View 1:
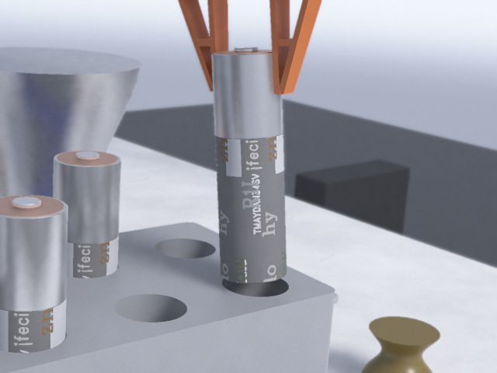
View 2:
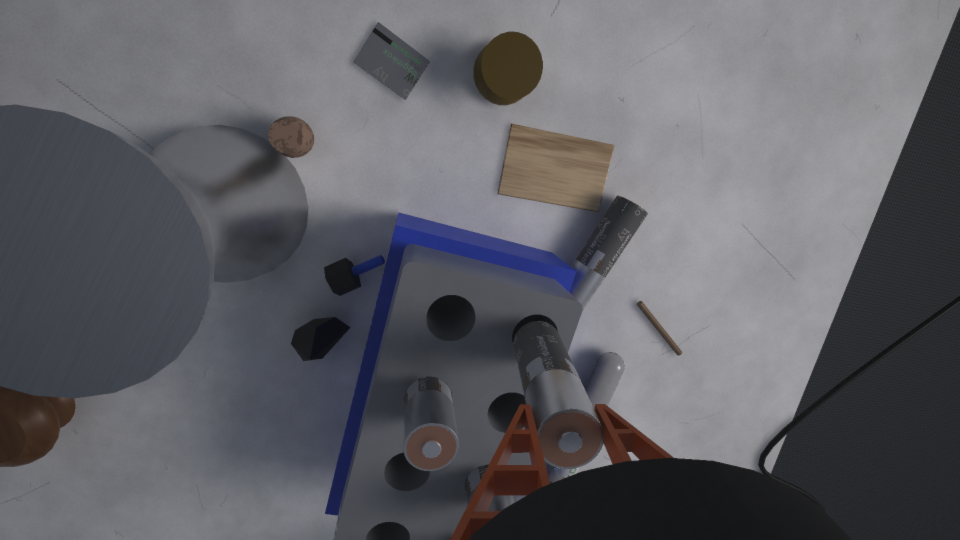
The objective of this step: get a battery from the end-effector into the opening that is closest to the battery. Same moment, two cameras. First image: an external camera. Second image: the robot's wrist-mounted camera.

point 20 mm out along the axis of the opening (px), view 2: (547, 355)
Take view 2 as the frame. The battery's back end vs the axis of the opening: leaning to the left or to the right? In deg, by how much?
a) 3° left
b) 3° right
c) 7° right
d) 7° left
d
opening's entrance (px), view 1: (255, 284)
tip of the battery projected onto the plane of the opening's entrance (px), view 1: (252, 285)
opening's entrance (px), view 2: (535, 336)
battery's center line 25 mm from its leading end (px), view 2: (545, 369)
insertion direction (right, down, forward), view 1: [-0.07, 0.96, 0.26]
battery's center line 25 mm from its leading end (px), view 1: (251, 197)
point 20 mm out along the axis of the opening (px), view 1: (259, 224)
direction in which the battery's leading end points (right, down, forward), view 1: [0.03, 0.98, 0.20]
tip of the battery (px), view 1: (253, 274)
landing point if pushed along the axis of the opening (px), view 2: (534, 339)
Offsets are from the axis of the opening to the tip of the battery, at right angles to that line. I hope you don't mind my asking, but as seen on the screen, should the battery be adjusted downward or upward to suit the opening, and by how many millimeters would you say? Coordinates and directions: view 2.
Upward, 1.3 mm
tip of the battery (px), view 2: (537, 342)
